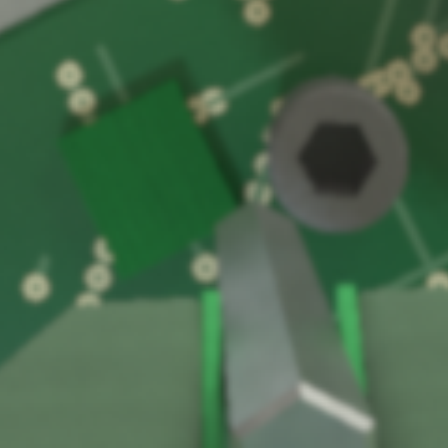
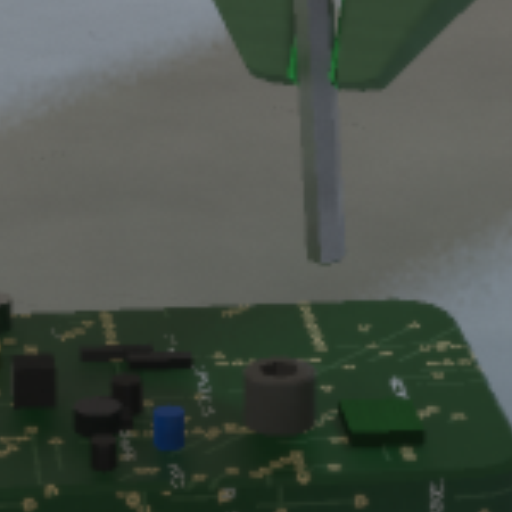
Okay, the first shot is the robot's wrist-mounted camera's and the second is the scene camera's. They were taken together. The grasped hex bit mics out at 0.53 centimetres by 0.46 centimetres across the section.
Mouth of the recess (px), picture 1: [337, 159]
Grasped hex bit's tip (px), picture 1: [255, 246]
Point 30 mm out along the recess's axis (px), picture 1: [369, 251]
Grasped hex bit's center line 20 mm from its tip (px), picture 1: [273, 328]
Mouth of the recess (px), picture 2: [279, 369]
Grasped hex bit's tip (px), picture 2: [326, 258]
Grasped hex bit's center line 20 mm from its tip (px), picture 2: [319, 113]
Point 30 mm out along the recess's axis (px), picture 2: [279, 153]
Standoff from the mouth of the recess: 15.3 mm
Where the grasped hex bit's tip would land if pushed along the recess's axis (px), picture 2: [326, 368]
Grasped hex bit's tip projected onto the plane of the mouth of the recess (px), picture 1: [256, 199]
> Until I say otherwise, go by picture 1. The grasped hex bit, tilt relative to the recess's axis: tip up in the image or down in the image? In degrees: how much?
1 degree down
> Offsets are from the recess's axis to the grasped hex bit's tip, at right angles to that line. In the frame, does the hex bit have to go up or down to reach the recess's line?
It has to go up in the frame.
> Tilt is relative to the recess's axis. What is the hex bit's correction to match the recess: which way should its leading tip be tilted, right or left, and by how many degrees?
Right, 3 degrees
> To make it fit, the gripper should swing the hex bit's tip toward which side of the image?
Right
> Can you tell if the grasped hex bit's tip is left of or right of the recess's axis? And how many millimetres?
5.6 mm left
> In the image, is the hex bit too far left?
Yes
